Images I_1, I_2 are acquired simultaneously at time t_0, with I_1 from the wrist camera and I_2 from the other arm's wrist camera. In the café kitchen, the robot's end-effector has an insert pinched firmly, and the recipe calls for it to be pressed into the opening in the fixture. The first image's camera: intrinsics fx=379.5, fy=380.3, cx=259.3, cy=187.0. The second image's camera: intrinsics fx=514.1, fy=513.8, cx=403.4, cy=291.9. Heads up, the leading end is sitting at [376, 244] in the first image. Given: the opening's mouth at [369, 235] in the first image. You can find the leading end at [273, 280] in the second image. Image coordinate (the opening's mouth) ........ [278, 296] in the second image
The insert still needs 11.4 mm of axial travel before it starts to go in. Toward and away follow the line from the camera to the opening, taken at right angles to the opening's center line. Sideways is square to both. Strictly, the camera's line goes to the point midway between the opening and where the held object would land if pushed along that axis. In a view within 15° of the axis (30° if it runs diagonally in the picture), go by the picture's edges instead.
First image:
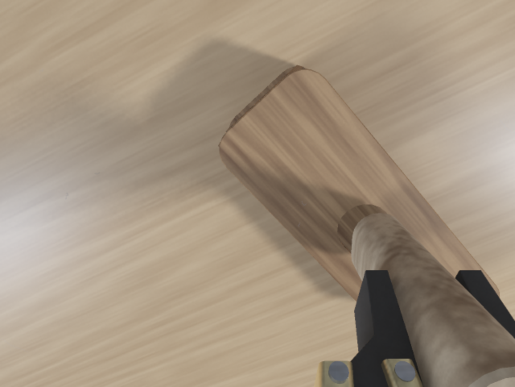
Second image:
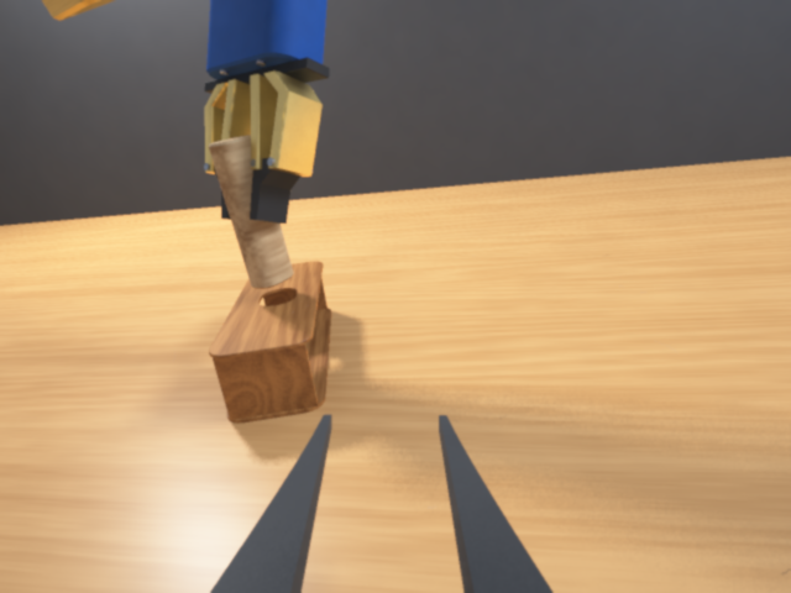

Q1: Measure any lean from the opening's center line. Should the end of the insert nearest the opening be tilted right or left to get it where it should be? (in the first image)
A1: right
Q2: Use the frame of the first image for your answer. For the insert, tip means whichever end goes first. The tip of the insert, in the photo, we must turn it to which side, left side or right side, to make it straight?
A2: right
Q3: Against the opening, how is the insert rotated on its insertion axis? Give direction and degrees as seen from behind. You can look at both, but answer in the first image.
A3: Clockwise 42°
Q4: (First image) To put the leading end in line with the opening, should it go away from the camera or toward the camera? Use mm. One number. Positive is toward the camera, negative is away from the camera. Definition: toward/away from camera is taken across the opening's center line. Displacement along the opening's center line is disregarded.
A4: -1
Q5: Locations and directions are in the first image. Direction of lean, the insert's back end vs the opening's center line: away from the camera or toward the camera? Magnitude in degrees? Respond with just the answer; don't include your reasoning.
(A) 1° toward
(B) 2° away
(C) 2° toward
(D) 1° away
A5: C
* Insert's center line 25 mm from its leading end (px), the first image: [397, 273]
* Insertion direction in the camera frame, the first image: [0.02, -0.33, 0.95]
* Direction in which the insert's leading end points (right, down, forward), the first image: [0.00, -0.27, 0.96]
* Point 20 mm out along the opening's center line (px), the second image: [271, 267]
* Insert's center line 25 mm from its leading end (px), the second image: [262, 243]
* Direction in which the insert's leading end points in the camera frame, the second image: [0.17, 0.91, 0.38]
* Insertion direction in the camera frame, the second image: [0.12, 0.93, 0.35]
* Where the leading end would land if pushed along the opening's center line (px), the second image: [276, 297]
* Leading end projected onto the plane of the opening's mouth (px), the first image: [369, 232]
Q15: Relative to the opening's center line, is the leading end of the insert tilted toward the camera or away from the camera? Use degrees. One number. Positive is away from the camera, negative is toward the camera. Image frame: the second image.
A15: 1
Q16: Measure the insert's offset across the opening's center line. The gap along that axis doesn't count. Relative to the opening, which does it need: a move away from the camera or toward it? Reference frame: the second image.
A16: away
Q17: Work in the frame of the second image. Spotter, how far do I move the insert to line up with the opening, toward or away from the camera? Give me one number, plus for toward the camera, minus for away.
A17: -1 mm
